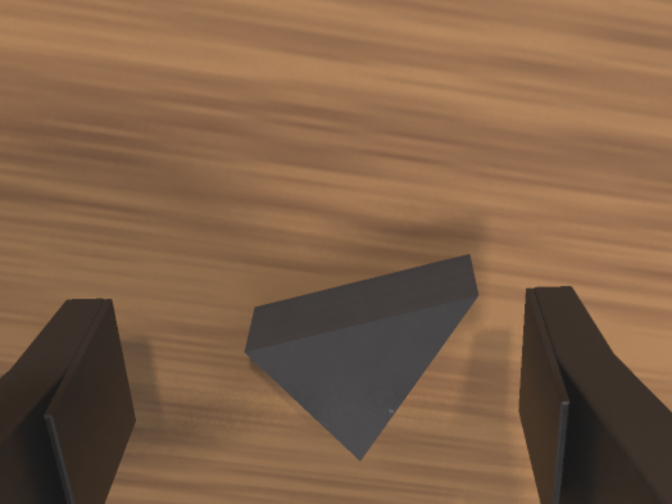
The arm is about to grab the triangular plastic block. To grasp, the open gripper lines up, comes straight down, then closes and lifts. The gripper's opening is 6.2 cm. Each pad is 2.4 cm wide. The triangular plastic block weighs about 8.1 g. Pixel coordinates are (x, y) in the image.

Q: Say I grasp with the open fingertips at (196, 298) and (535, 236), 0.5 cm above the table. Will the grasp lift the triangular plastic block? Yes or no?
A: Yes
